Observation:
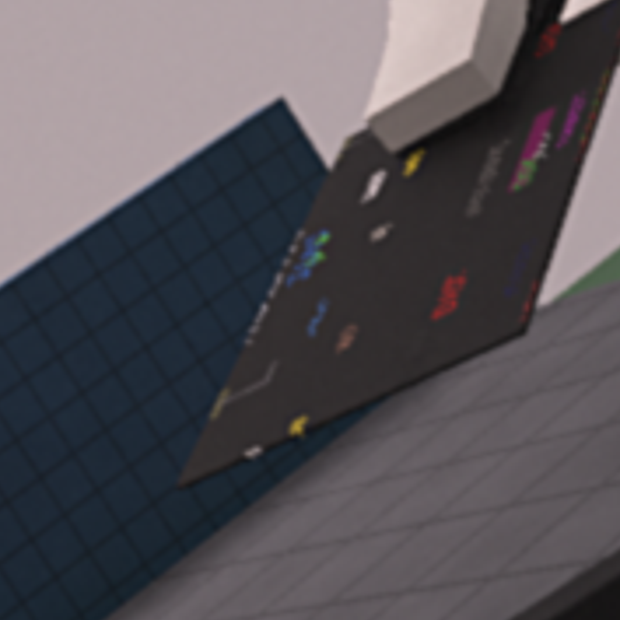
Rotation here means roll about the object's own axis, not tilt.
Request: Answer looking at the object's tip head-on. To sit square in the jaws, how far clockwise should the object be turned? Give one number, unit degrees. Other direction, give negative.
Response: -1.5

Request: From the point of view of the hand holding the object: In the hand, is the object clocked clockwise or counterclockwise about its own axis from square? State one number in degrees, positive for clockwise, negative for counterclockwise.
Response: -1.5
